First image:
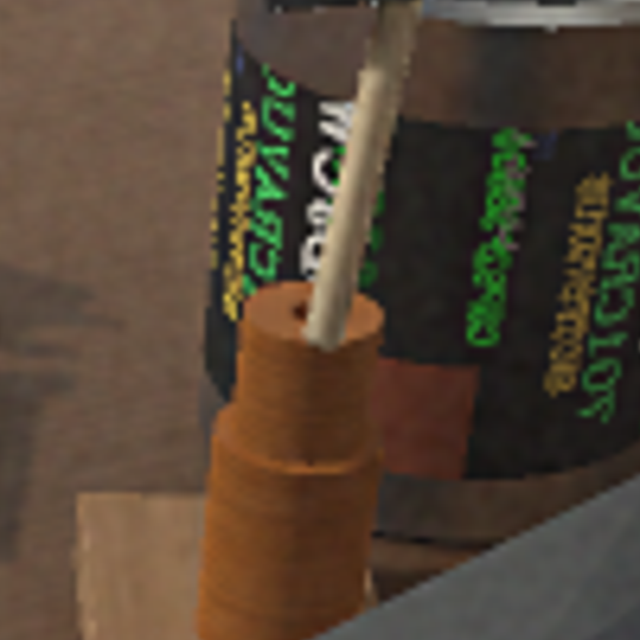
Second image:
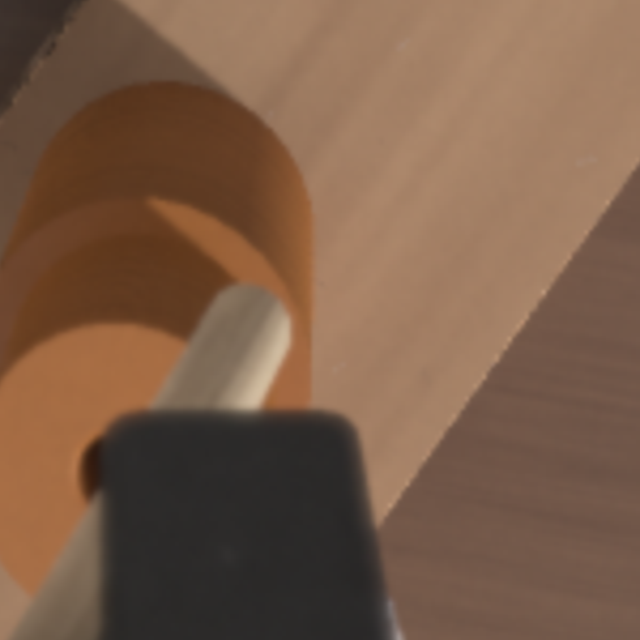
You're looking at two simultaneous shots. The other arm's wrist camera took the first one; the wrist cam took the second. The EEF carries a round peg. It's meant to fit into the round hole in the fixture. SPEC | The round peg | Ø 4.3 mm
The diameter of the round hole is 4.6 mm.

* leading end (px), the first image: [322, 342]
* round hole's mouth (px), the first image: [312, 311]
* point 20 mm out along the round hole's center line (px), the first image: [331, 143]
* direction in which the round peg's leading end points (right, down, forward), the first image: [-0.15, 0.89, 0.44]
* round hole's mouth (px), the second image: [120, 478]
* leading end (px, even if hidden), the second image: [251, 323]
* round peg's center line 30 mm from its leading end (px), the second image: [115, 569]
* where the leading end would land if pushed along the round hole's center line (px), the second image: [252, 312]
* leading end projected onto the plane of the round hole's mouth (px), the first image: [320, 356]
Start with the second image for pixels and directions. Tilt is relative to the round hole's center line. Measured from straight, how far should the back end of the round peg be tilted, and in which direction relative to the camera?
2°, toward the camera
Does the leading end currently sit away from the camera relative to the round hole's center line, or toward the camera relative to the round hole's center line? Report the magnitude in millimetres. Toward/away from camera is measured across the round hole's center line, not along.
toward, 9.5 mm
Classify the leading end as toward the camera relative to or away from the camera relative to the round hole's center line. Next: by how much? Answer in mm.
toward, 9.5 mm
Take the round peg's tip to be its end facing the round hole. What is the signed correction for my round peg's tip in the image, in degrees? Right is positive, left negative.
-9°
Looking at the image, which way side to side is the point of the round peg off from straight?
Right
